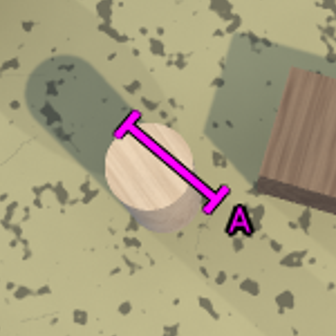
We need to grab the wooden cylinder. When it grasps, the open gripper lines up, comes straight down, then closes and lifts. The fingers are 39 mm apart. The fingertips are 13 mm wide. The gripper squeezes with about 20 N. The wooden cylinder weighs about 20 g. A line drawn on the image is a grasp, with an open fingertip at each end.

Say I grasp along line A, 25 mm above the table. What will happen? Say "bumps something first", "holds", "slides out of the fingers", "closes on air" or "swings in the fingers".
holds
